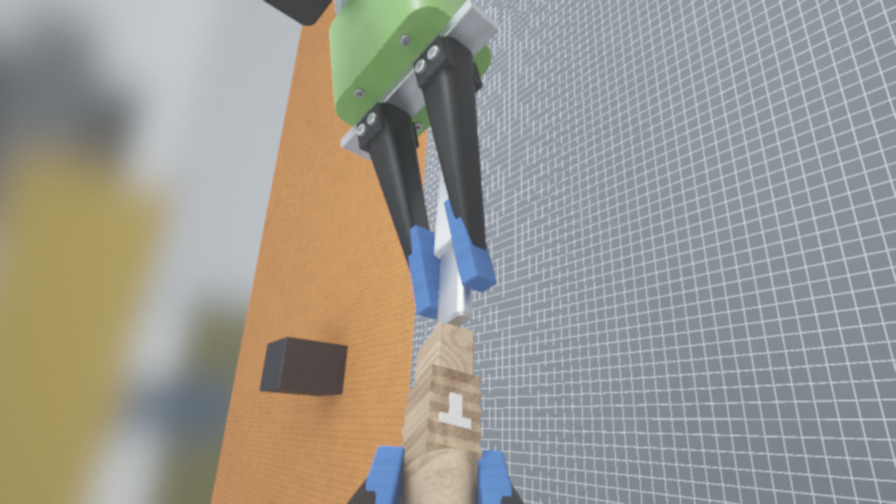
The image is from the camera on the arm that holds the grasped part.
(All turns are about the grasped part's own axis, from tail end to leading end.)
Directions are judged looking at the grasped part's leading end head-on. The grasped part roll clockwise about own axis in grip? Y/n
No

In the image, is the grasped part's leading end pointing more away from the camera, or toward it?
Away
